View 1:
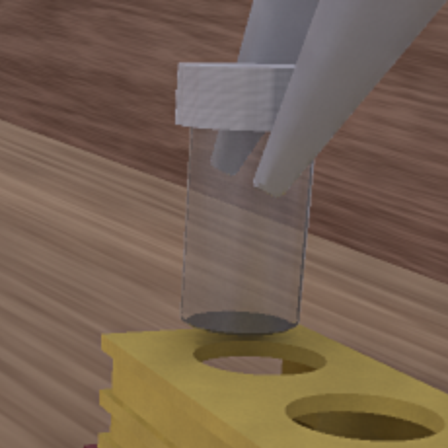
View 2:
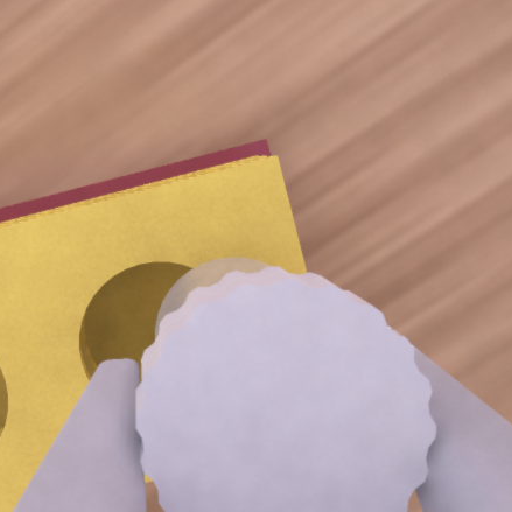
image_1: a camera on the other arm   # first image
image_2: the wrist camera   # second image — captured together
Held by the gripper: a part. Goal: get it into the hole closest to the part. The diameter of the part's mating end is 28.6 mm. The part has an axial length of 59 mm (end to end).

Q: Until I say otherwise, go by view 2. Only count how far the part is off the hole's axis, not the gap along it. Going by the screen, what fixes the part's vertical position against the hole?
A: Bring it lower
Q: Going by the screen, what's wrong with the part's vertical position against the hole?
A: It's high
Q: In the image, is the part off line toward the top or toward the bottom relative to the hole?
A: Toward the top
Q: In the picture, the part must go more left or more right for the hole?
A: More left
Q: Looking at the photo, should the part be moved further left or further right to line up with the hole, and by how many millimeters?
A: Further left, 13 mm
